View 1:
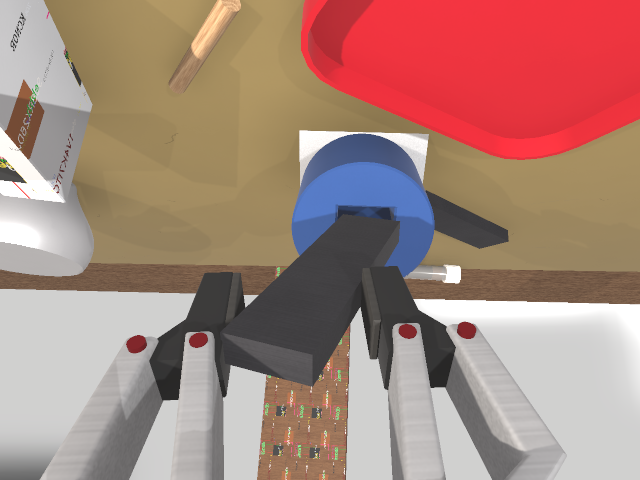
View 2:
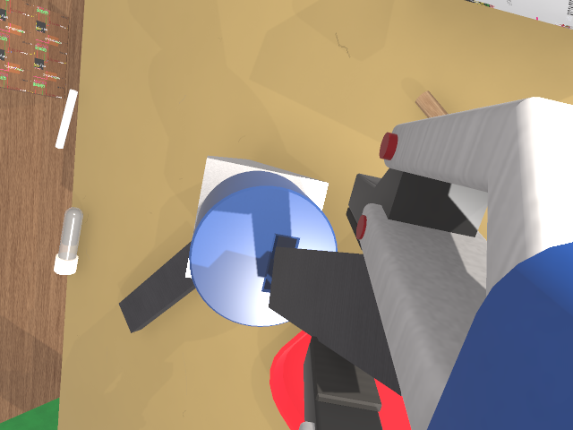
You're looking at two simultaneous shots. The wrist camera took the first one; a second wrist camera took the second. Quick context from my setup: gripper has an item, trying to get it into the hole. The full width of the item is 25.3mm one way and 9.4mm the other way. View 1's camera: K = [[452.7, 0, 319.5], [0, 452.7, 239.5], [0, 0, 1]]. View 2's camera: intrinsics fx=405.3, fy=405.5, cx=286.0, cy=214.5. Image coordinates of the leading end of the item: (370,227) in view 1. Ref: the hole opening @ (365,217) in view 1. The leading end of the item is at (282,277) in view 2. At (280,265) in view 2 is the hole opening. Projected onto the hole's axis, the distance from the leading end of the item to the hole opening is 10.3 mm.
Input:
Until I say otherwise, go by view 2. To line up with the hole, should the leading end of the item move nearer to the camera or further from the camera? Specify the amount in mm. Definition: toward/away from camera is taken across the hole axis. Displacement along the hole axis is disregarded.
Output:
nearer, 1.6 mm
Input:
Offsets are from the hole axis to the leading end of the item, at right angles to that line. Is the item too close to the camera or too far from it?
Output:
Too far
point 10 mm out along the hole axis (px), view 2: (283,273)
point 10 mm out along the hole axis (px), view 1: (366,227)
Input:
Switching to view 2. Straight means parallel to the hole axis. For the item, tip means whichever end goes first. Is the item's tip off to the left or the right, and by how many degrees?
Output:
The left, 13.5°
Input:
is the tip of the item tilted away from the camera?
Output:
yes
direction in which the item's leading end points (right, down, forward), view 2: [-0.29, 0.05, 0.96]
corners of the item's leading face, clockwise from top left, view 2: (275,246), (296,249), (289,309), (268,307)
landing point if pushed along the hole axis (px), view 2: (279,268)
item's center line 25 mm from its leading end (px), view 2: (302,284)
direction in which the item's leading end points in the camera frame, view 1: [0.36, -0.36, 0.86]
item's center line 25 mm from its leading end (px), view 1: (353,249)
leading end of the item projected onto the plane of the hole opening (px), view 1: (369,217)
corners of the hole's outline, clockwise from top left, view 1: (337,206), (394,208), (393,228), (337,226)
